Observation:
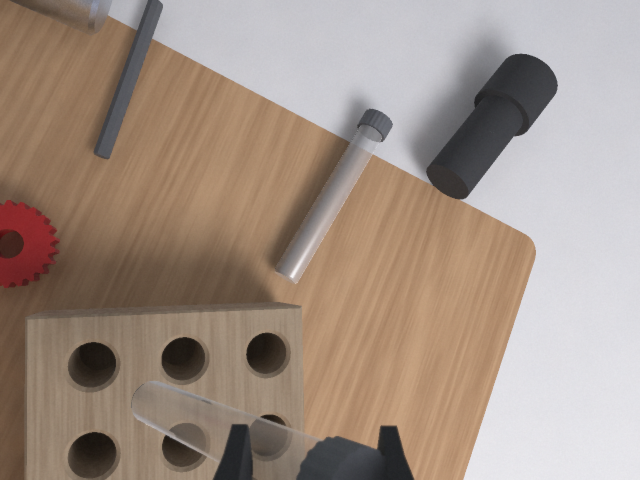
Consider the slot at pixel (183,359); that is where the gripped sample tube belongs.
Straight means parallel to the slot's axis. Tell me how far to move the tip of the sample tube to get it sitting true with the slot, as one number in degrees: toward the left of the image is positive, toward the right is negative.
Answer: -21°
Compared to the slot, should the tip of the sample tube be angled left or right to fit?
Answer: Right.
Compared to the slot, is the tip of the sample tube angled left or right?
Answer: Left.
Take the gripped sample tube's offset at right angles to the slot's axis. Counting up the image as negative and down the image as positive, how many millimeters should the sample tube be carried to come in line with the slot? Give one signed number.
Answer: -7.1 mm
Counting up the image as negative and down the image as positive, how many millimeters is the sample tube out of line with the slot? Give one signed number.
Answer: +7.1 mm
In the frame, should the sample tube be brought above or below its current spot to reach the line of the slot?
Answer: Above
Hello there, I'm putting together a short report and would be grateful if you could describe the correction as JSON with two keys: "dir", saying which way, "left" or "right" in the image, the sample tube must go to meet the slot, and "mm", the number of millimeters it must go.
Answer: {"dir": "right", "mm": 12.6}
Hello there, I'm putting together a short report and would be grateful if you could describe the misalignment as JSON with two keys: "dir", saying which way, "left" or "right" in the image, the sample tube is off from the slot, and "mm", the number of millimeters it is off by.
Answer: {"dir": "left", "mm": 12.6}
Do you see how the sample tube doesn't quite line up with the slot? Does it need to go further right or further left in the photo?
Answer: It needs to go further right.
